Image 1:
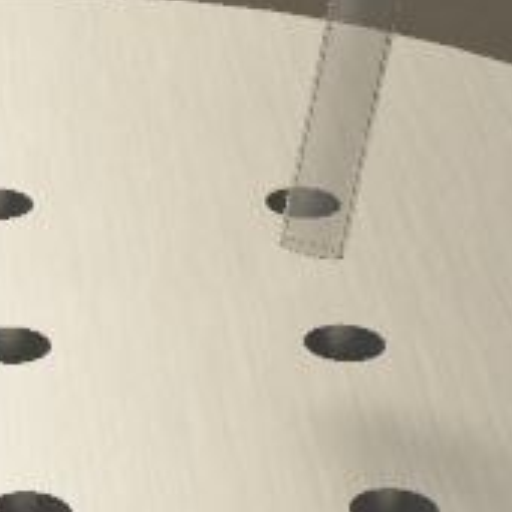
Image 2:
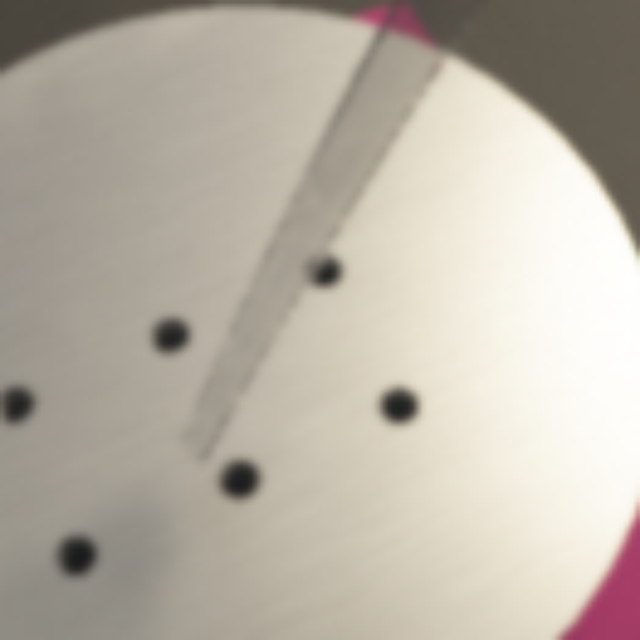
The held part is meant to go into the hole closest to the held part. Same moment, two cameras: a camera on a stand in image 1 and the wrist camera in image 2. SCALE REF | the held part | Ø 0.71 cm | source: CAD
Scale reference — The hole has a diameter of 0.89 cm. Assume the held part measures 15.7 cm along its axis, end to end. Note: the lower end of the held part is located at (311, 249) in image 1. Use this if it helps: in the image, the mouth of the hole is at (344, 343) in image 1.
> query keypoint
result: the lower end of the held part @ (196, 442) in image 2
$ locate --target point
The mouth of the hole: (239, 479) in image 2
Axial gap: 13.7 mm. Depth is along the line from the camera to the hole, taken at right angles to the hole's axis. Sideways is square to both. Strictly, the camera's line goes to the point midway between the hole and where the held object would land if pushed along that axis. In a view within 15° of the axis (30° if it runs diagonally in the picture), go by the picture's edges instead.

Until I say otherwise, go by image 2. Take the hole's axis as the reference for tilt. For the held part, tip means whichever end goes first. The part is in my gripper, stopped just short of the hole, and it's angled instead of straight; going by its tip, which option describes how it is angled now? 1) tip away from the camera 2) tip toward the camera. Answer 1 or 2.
1
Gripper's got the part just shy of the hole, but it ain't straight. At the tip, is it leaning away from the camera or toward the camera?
Away
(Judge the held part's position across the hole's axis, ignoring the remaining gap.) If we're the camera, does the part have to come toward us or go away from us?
toward us
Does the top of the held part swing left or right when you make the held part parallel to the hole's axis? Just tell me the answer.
Left
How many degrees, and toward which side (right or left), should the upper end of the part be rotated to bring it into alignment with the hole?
14° to the left
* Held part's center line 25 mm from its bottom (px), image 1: (361, 18)
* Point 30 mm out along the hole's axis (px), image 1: (358, 85)
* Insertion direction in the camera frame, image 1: [-0.02, 0.95, 0.32]
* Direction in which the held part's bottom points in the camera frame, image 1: [-0.20, 0.97, 0.11]
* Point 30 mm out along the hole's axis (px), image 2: (225, 416)
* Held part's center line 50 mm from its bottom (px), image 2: (248, 340)
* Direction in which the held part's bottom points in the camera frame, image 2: [-0.43, 0.33, 0.84]
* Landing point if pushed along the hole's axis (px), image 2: (204, 469)
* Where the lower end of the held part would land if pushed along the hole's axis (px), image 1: (305, 367)
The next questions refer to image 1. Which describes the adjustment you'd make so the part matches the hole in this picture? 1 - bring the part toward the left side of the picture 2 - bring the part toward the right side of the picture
2
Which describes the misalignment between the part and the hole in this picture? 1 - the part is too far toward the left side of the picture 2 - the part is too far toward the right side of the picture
1
